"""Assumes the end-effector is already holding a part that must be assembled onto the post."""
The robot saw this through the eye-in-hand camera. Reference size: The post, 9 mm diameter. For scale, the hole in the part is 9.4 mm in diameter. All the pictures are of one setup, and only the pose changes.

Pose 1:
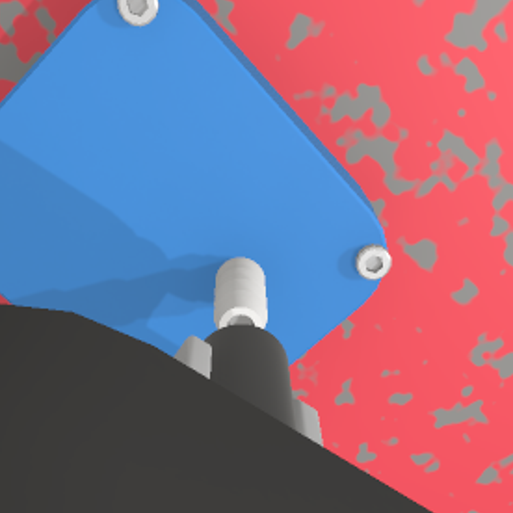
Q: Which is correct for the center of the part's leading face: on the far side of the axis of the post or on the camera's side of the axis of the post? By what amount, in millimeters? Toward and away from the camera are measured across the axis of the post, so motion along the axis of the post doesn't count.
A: 0 mm
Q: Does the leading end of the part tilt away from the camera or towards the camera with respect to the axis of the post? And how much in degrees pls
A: 0 deg
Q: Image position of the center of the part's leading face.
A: (241, 367)
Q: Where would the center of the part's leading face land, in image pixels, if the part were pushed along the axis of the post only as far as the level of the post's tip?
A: (240, 327)
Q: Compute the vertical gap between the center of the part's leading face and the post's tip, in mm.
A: 14

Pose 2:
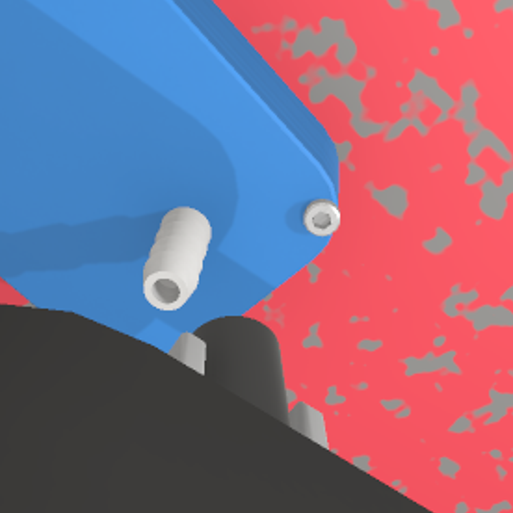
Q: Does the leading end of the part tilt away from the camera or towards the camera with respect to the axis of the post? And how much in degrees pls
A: 3 deg towards
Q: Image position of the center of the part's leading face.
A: (232, 353)
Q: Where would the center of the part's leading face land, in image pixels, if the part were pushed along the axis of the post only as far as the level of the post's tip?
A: (242, 302)
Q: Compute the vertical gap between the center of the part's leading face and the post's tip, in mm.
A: 14

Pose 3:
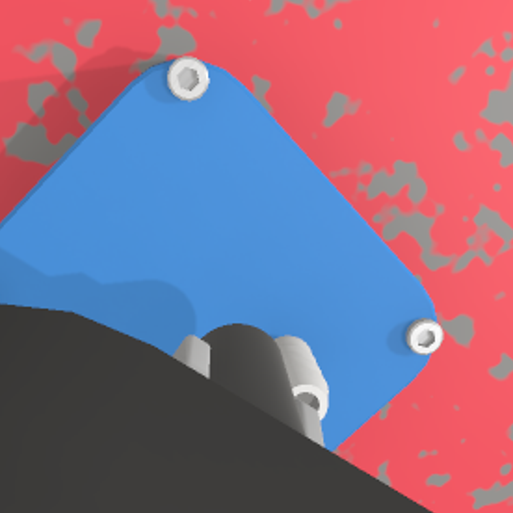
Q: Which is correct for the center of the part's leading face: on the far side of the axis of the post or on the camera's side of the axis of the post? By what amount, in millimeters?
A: 9 mm to the camera's side
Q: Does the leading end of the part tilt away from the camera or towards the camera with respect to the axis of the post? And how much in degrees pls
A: 5 deg towards
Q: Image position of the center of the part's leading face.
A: (236, 367)
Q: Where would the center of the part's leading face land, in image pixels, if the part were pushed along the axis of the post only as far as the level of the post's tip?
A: (235, 365)
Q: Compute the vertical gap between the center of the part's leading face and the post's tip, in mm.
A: 1

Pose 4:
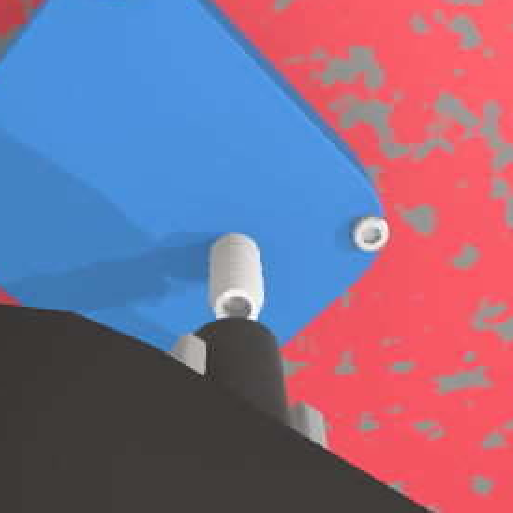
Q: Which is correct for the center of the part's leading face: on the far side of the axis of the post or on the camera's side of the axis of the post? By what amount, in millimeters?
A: 1 mm to the far side
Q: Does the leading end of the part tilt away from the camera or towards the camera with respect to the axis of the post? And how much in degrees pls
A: 8 deg towards
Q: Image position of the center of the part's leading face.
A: (232, 355)
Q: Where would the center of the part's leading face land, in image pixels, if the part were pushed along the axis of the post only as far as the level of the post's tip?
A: (231, 316)
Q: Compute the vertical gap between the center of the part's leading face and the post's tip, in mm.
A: 13
